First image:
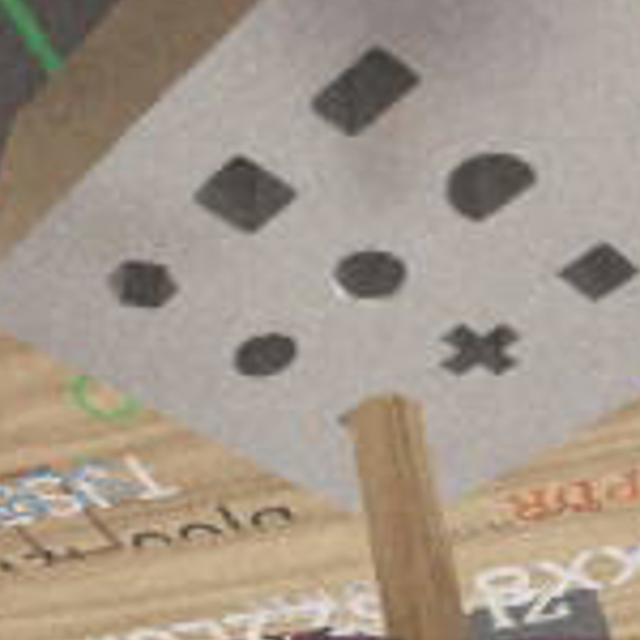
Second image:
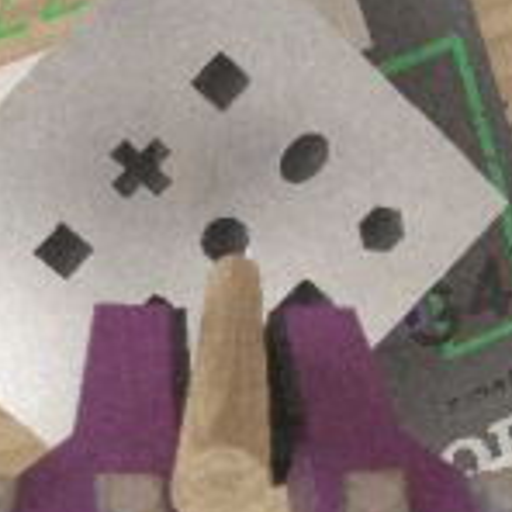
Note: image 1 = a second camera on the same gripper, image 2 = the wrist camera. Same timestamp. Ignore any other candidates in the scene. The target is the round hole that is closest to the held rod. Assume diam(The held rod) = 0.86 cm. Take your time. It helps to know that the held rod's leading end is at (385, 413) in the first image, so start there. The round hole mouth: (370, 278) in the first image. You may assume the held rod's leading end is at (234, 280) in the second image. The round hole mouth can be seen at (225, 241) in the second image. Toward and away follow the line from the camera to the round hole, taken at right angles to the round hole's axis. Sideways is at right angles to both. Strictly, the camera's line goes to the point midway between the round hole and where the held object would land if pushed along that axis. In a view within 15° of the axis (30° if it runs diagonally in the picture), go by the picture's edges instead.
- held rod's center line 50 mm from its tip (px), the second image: (228, 390)
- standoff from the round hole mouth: 21.3 mm
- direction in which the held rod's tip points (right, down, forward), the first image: [-0.11, -0.81, 0.57]
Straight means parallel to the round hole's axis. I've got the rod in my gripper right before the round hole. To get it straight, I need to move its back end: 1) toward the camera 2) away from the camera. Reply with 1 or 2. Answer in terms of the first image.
1
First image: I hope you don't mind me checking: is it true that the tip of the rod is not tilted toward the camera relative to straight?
No
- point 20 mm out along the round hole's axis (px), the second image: (241, 280)
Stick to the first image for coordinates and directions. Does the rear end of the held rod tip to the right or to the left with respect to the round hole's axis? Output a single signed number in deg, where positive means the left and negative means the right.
-8
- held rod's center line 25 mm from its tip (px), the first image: (423, 614)
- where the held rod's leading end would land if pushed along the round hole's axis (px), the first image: (380, 280)
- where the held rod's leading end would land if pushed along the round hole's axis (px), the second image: (218, 239)
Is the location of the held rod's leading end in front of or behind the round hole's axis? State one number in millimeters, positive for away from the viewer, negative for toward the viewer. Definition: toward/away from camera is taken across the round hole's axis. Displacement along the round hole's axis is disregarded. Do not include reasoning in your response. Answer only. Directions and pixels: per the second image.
-1.0
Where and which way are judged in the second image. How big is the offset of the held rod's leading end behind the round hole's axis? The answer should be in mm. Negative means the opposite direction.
-1.0
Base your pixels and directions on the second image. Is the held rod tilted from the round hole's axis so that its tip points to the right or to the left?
right
